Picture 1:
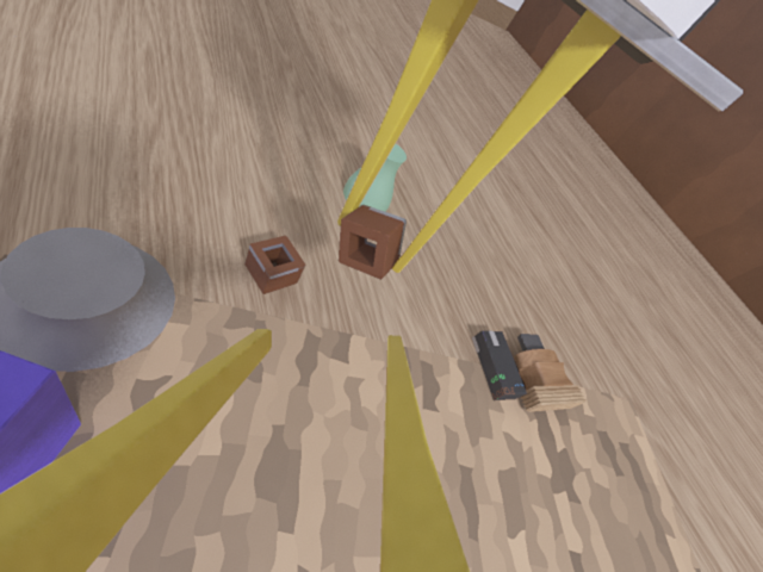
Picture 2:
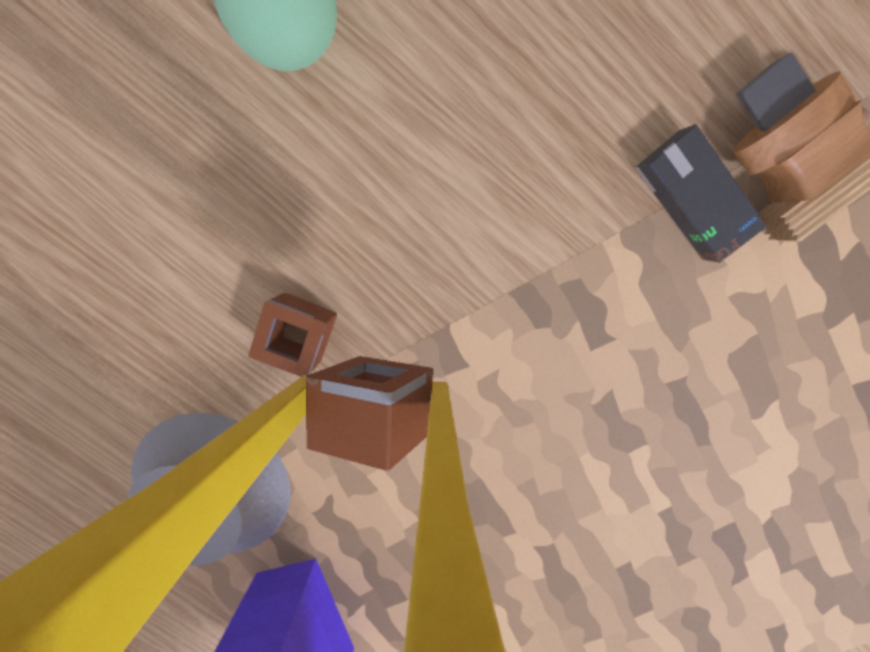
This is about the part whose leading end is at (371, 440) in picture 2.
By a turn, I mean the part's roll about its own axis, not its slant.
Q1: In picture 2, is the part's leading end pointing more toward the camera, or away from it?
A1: away

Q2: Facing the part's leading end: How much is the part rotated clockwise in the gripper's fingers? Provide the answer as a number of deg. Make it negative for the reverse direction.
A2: -22.5
